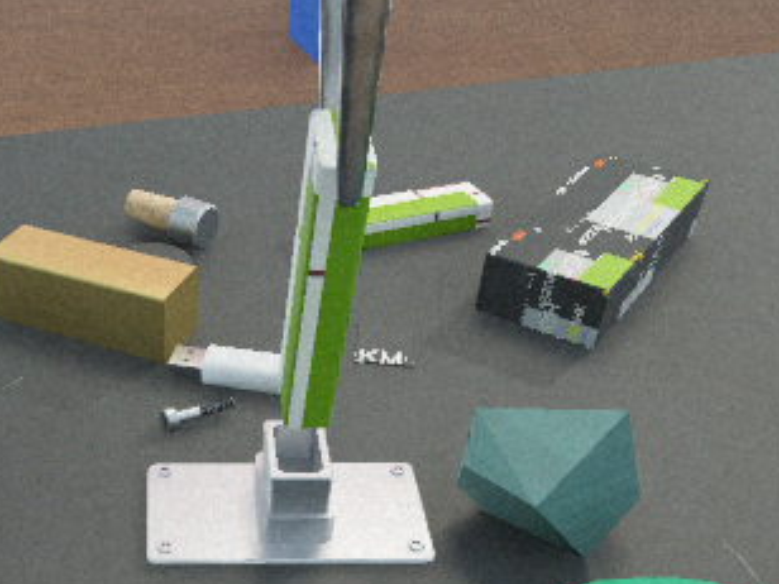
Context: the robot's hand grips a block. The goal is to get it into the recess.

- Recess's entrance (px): x=297, y=448
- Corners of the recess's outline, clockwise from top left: x=272, y=424, x=316, y=424, x=324, y=472, x=278, y=472
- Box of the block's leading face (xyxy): [279, 372, 329, 428]
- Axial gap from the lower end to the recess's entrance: 24.2 mm
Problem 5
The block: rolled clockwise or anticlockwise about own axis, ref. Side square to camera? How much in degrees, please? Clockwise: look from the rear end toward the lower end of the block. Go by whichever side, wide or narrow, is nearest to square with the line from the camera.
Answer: 11° anticlockwise
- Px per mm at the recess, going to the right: 3.5
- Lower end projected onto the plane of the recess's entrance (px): x=296, y=472
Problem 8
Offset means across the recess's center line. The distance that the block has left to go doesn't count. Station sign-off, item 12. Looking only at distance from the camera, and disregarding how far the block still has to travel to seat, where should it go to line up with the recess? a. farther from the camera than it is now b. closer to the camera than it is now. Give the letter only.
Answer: a
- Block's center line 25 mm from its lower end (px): x=314, y=325
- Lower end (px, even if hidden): x=303, y=399
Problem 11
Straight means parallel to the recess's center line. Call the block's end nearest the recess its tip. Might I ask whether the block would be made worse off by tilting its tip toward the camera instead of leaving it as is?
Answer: No
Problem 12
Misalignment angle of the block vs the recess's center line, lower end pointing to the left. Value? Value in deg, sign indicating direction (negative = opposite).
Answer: 2
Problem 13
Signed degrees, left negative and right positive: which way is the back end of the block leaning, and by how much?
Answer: +2°
